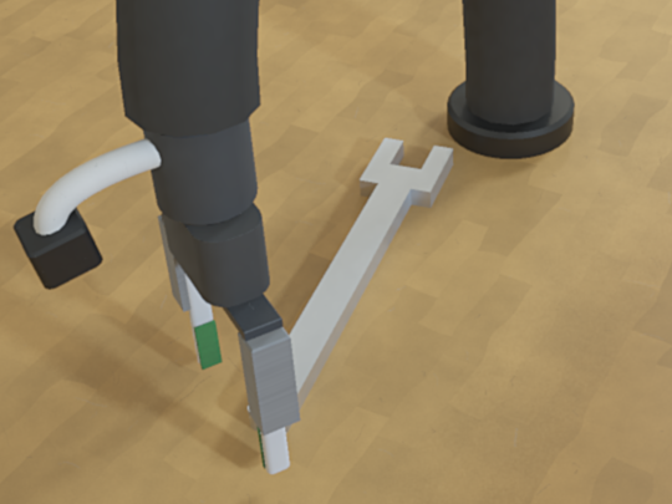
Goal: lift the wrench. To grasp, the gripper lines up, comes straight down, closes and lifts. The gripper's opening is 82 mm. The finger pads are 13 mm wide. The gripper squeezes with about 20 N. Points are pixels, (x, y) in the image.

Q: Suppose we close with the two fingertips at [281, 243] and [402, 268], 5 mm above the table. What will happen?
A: It's held firmly, and lifts cleanly.
